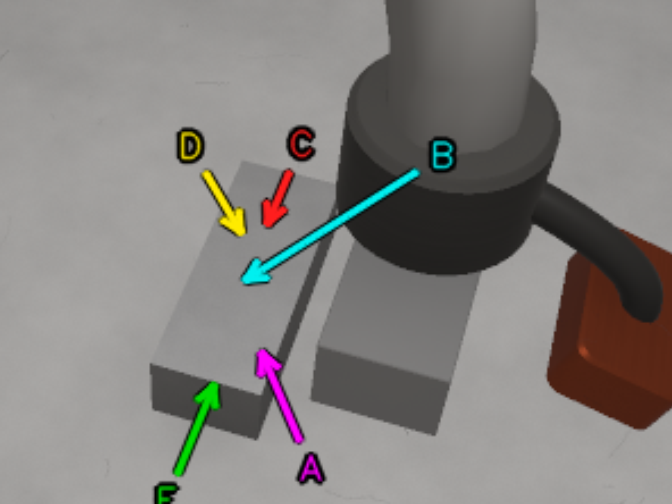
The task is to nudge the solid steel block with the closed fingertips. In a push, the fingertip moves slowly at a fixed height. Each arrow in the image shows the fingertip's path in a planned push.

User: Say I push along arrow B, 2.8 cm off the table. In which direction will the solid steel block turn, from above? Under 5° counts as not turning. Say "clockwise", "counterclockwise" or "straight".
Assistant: counterclockwise
